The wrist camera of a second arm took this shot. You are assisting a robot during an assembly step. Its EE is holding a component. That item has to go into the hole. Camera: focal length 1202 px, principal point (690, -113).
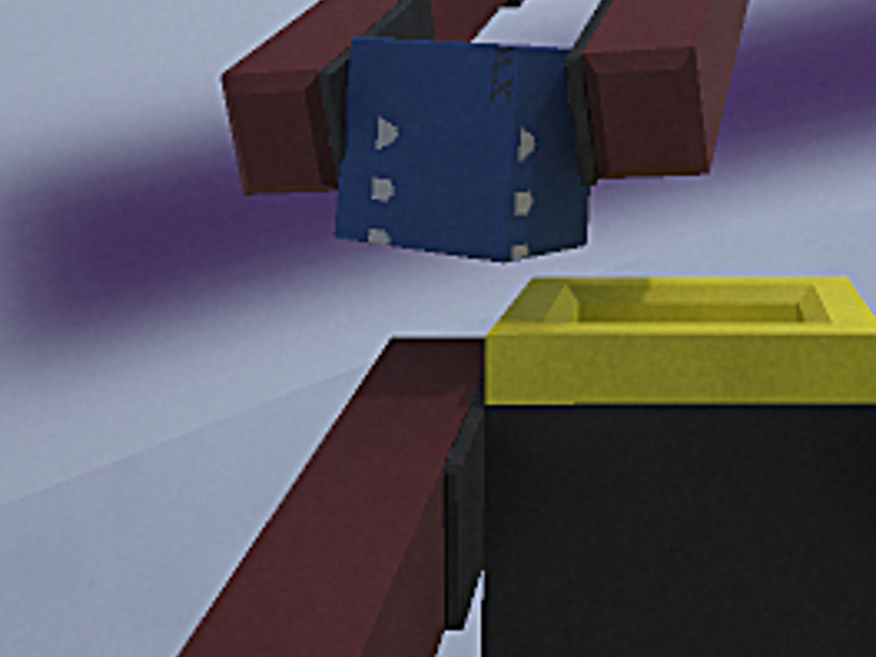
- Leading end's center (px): (461, 242)
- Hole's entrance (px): (687, 301)
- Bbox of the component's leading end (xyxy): [333, 224, 586, 263]
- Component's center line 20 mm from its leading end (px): (474, 67)
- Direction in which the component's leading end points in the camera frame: [-0.05, 0.99, -0.14]
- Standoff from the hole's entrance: 7 mm
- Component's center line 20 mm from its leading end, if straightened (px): (465, 67)
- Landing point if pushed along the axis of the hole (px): (460, 305)
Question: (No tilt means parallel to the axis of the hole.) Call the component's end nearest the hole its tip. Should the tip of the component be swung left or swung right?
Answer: It should be swung right.
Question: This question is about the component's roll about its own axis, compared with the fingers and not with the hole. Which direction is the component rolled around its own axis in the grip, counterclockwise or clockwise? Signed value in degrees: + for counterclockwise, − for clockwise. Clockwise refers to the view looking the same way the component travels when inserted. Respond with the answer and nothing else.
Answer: -18.6
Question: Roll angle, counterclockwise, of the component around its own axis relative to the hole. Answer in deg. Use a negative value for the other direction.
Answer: -26.7
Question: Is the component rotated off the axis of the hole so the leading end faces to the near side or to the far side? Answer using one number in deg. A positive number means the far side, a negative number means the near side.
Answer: +0.5
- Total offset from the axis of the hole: 26 mm
